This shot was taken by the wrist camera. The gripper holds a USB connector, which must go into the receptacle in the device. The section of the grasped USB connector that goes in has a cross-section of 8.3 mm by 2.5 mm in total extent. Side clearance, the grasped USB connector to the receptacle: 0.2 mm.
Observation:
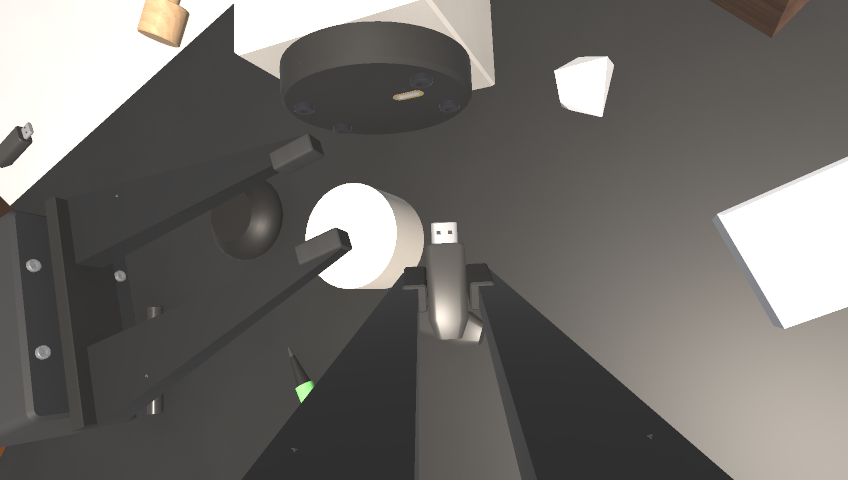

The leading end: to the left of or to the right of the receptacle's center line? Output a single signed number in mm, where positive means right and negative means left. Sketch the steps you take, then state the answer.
Leading end at (443, 222), receptacle at (408, 95)
Gap along the axis ≈ 42.3 mm
Pushed straight in, it lands at (437, 96)
Its miss has a component of 29.3 px right
Scale that way ≈ 3.04 px/mm
Offset = 29.3 / 3.04 = 9.6 mm
Answer: 9.6
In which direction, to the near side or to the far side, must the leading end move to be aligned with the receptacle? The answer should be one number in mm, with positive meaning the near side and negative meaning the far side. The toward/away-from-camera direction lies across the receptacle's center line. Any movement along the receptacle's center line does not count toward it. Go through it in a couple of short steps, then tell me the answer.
Leading end at (443, 222), receptacle at (408, 95)
Gap along the axis ≈ 42.3 mm
Pushed straight in, it lands at (437, 96)
Its miss has a component of 2.6 px to the far side
Scale that way ≈ 1.21 px/mm
Offset = 2.6 / 1.21 = 2.1 mm
Answer: 2.1
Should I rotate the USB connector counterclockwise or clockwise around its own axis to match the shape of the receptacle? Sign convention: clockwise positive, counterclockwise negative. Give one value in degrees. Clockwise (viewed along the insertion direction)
-23
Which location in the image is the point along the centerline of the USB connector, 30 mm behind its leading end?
(448, 317)
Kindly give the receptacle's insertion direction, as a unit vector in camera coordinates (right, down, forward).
[-0.04, -0.99, 0.12]
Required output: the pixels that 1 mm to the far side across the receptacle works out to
1.2
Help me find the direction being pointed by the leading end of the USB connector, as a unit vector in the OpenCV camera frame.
[-0.04, -0.99, 0.12]
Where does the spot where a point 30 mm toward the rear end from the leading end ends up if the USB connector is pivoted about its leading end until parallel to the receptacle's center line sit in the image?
(448, 317)
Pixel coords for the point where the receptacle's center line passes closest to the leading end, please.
(413, 223)
